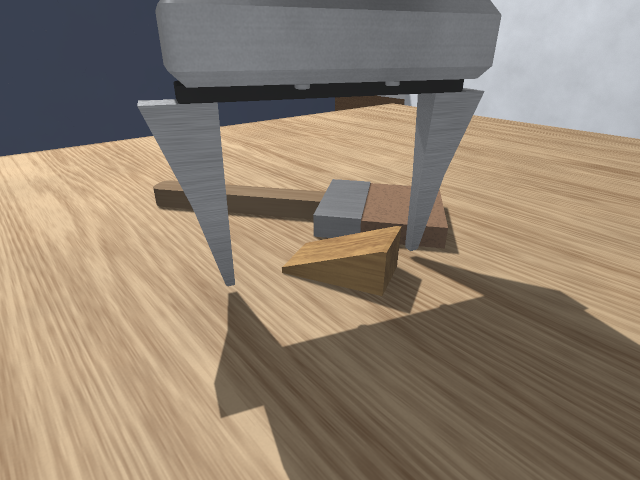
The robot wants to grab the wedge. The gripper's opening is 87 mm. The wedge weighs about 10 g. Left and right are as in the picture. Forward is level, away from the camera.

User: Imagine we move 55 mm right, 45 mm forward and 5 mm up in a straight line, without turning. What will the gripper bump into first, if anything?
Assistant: The paintbrush
